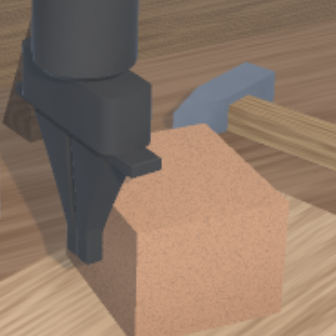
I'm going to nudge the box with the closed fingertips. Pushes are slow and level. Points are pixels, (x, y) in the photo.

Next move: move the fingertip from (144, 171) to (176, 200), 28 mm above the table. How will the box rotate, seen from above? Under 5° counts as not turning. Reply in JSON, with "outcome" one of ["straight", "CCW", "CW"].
{"outcome": "CW"}
